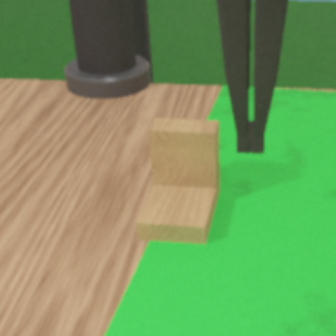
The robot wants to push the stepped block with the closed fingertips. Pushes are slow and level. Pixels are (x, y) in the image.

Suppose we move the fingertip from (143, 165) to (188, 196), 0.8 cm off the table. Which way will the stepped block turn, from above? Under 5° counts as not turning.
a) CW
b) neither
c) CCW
b
